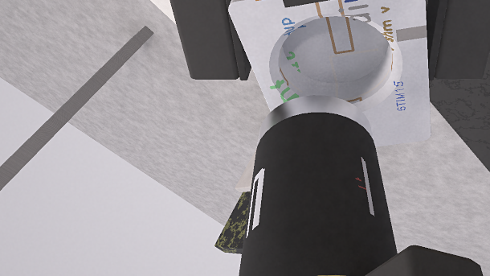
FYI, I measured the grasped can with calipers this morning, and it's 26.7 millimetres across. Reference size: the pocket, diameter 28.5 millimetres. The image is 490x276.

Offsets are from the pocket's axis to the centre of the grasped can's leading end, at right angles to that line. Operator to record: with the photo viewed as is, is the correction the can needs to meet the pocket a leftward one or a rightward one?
Rightward

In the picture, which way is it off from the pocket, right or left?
left

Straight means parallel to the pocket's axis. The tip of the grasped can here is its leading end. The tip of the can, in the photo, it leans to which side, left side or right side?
left

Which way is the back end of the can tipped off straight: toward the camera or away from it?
The back end is tipped toward the camera.

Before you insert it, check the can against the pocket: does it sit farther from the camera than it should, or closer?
Farther
